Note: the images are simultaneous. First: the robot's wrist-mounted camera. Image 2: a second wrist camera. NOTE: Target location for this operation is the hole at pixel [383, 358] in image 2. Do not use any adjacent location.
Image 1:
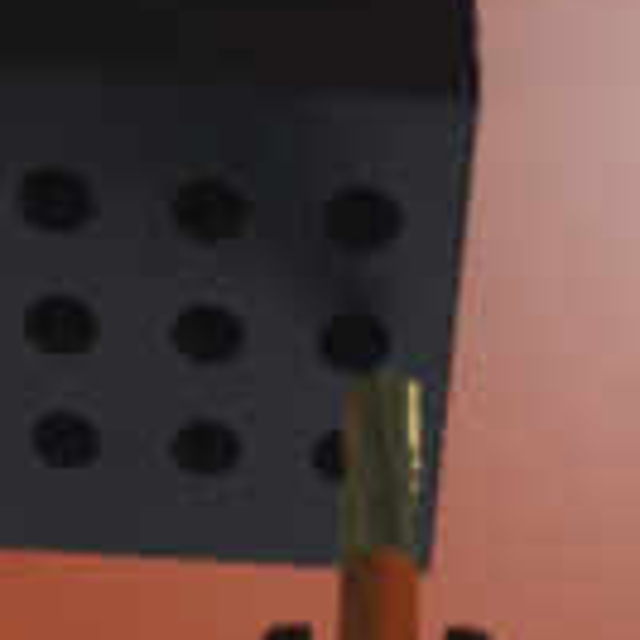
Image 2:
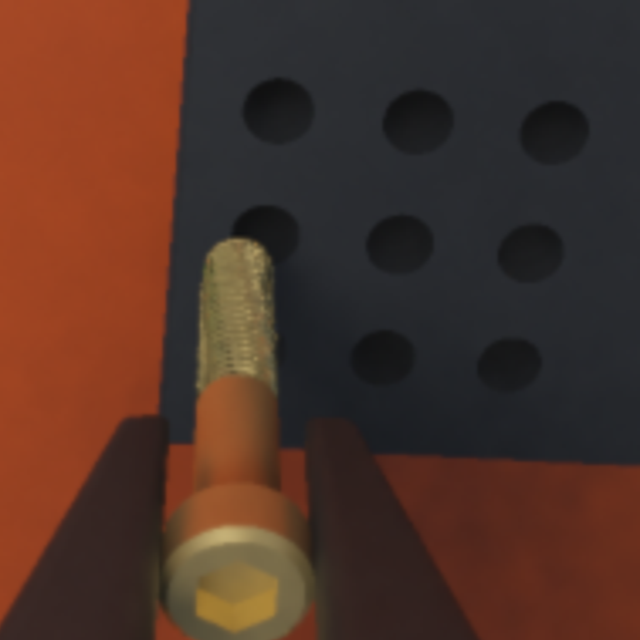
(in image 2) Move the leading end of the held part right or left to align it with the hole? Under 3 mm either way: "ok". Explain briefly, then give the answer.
Tip at (238, 267), hole at (383, 358)
Gap along the axis ≈ 6.8 mm
Pushed straight in, it lands at (237, 231)
Its miss has a component of 132.0 px left
Scale that way ≈ 10.75 px/mm
Offset = 132.0 / 10.75 = 12.3 mm
So: right
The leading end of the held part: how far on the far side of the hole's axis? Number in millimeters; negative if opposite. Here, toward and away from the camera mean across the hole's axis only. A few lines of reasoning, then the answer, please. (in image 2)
Image 2: tip at (238, 267), hole at (383, 358)
Image 1: tip at (382, 396), hole at (209, 210)
Let g be the gap along the axis, d the offset away from image 2's camera, and s the offset to the right in image 2
s ≈ -12.3 mm
In image 2 it looks -9.8 mm out along the axis: 0.55 g + 0.83 d + 0.07 s = -9.8
In image 1 it looks 12.7 mm out along the axis: 0.53 g - 0.81 d + 0.26 s = 12.7
Solving: g = 6.7 mm, d = -15.2 mm
So: -15.2
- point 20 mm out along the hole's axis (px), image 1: (185, 353)
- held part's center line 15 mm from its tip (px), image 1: (380, 517)
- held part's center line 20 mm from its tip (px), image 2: (237, 396)
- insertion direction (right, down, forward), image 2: [-0.08, -0.41, 0.91]
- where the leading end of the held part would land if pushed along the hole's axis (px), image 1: (384, 348)
